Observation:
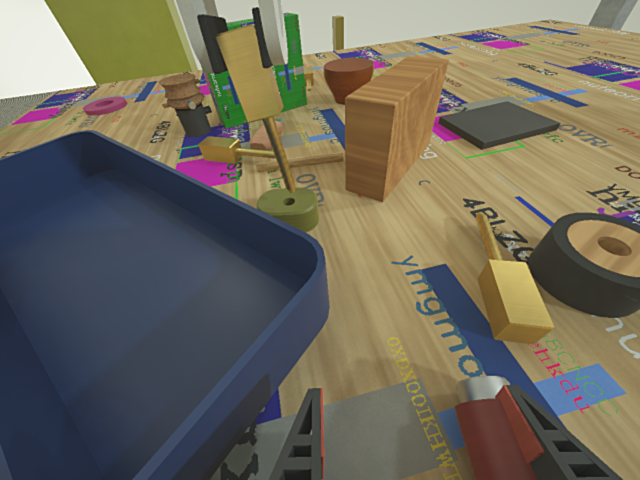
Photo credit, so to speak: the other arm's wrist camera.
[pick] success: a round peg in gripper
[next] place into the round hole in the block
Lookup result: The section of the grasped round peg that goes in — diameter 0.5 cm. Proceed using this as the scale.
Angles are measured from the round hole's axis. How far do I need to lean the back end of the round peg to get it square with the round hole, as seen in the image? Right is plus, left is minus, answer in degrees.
7°
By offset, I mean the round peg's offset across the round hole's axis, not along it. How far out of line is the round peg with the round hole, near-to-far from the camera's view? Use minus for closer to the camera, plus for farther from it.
-5 mm
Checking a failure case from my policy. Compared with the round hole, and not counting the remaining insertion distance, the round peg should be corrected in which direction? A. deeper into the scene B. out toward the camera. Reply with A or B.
A
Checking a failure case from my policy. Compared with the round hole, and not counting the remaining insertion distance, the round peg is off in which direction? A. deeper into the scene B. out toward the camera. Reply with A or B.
B
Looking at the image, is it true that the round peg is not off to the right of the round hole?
No
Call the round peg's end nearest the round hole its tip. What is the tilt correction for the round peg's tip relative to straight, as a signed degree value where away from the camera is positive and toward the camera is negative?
+10°
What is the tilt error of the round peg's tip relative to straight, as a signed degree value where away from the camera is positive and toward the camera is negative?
-10°
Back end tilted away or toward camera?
away
